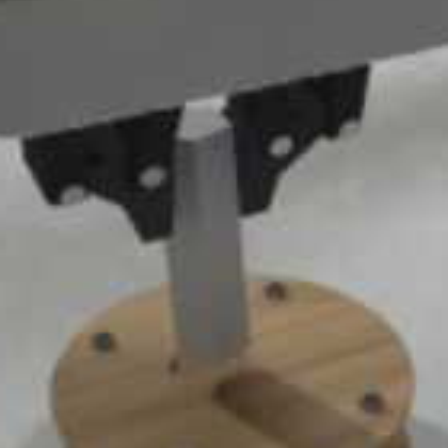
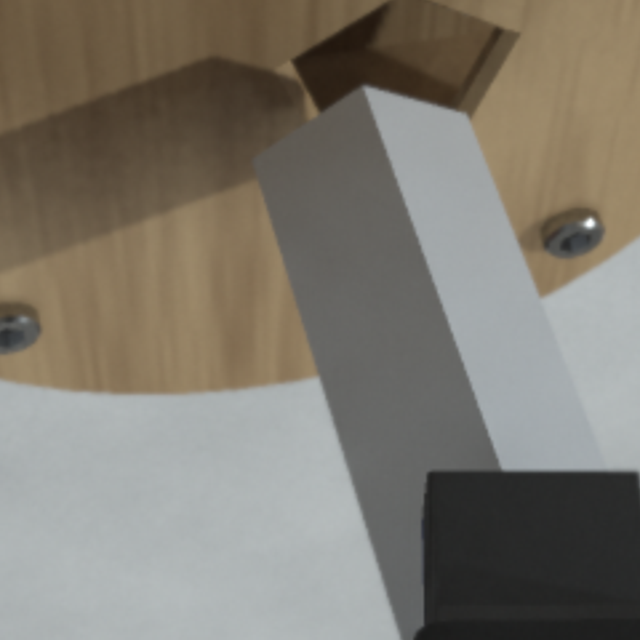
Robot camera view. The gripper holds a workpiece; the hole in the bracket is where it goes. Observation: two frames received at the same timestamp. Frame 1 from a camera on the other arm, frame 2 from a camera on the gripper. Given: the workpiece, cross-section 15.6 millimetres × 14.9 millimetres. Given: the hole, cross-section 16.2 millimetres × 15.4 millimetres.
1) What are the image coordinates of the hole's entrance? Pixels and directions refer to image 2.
(397, 76)
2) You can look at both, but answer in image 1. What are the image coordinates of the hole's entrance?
(208, 358)
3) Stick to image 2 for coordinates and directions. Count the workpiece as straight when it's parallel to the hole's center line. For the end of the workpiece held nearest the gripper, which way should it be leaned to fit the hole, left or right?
left
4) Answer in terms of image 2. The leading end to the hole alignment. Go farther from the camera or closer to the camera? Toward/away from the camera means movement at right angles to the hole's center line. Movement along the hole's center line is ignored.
Farther
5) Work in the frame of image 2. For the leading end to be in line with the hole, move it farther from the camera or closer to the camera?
Farther
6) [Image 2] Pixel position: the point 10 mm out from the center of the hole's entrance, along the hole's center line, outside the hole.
(429, 185)
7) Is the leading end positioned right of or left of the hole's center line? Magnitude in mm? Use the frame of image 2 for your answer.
4.2 mm left
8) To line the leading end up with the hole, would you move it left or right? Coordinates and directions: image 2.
Right
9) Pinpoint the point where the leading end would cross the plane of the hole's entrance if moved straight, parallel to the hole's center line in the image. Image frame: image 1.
(215, 370)
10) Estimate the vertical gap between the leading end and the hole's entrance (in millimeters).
7.0
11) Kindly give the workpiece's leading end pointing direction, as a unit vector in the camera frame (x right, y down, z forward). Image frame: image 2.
[-0.30, -0.75, 0.59]
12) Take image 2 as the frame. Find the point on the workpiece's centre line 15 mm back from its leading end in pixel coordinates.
(420, 332)
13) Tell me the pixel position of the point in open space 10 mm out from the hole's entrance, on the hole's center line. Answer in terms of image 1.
(206, 322)
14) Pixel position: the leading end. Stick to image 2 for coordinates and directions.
(359, 158)
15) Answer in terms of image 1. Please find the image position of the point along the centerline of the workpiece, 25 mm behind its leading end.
(203, 244)
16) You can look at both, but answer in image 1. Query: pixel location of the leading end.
(213, 344)
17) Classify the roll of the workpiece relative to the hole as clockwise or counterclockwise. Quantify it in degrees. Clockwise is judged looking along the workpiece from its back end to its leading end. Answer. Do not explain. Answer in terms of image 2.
0°
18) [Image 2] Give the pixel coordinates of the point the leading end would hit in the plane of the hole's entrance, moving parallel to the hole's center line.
(339, 81)
